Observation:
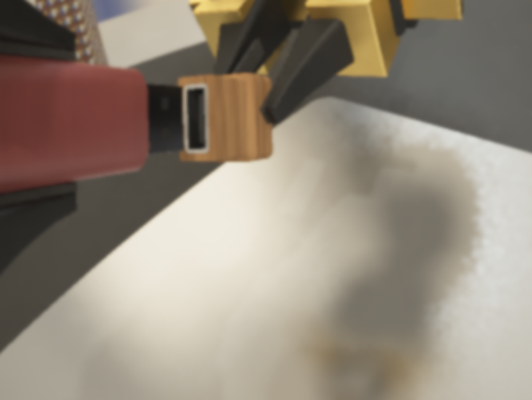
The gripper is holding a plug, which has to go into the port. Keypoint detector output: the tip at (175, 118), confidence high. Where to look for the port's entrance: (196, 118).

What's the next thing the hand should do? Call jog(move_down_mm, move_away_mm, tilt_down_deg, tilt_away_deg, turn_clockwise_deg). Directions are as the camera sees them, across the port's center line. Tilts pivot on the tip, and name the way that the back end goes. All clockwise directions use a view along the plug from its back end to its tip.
jog(0.0, 0.0, 0, 0, 0)
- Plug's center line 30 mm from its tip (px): (50, 121)
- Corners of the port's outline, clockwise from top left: (186, 88), (204, 87), (206, 149), (188, 149)
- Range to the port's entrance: 9.8 cm
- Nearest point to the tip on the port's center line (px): (175, 118)
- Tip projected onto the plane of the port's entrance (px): (196, 118)
